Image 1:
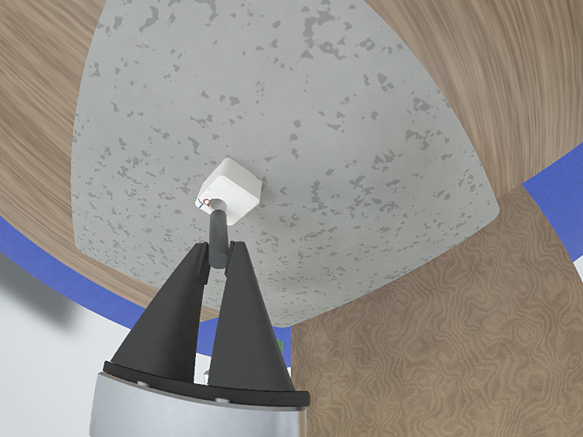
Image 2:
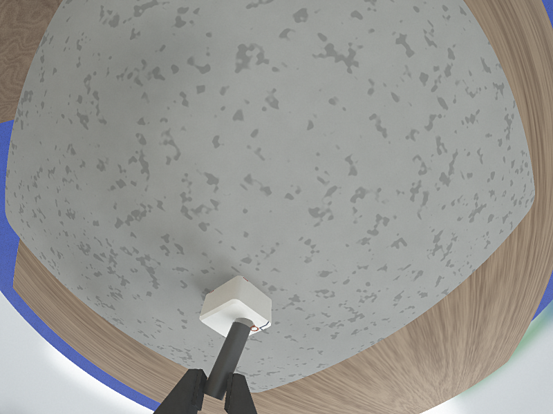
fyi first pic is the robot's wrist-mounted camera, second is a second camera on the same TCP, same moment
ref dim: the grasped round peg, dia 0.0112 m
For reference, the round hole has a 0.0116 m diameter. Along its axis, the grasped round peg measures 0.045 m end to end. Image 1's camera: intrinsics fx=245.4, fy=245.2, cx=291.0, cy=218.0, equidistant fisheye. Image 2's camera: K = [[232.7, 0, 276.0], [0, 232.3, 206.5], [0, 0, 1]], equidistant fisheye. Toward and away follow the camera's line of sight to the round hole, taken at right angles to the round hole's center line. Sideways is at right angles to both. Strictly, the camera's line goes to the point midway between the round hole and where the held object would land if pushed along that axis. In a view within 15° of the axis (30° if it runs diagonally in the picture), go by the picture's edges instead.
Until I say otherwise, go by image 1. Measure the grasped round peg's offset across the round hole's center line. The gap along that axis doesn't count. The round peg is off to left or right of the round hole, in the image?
Right
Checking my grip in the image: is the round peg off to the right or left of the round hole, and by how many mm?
Right, 2 mm
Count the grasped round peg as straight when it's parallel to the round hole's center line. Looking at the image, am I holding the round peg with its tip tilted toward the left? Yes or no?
Yes
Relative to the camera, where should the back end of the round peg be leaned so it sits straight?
Away from the camera
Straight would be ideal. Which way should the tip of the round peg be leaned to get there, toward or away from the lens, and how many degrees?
Toward the lens, 20°
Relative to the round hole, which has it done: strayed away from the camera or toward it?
away
